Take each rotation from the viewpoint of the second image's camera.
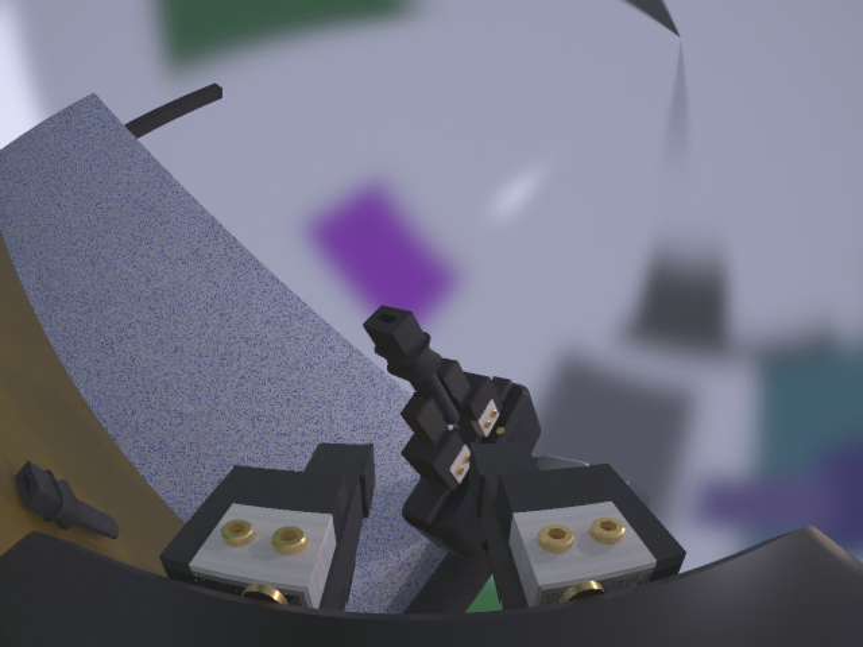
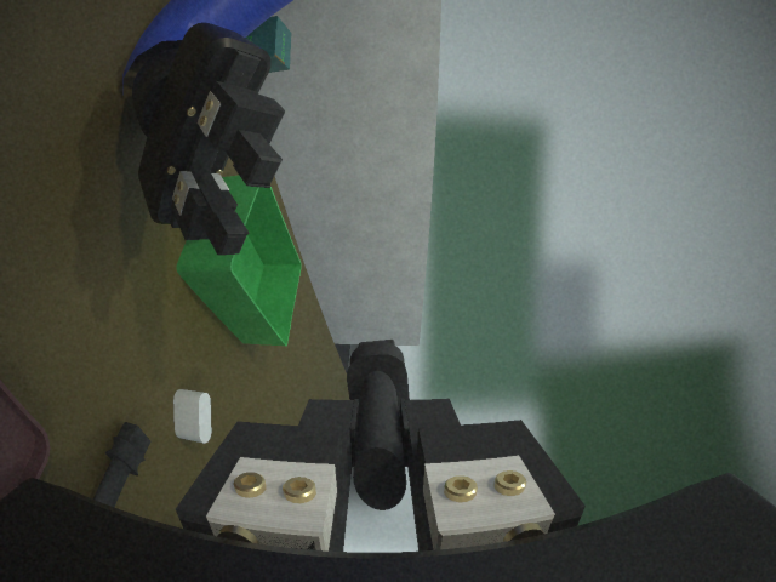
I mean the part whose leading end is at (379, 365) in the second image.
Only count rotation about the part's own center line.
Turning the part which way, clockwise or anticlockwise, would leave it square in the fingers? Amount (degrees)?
clockwise, 5.7 degrees

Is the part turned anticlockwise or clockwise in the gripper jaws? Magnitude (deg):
anticlockwise, 5.7 degrees

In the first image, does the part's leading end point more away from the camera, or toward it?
toward
